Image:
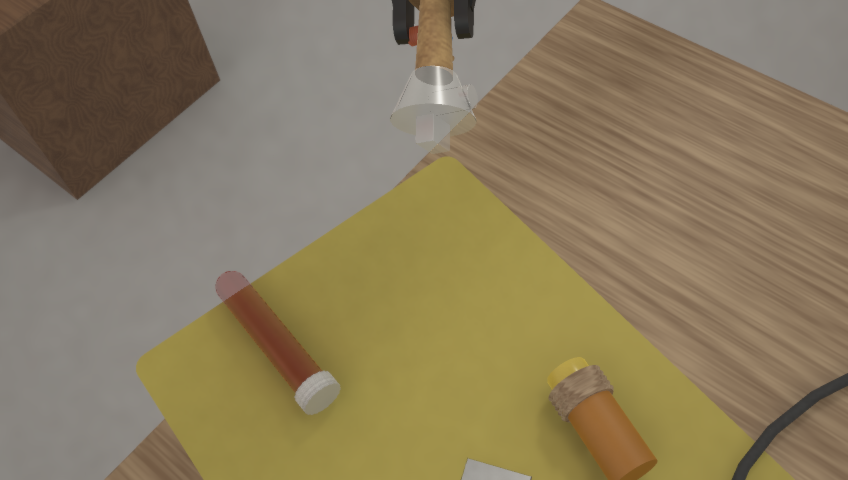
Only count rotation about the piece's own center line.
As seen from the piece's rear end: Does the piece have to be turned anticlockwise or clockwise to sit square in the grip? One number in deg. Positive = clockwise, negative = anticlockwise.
-16
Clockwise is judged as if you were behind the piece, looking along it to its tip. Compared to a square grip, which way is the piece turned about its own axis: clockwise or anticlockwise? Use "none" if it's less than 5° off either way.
clockwise
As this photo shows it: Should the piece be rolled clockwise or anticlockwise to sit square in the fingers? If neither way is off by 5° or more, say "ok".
clockwise
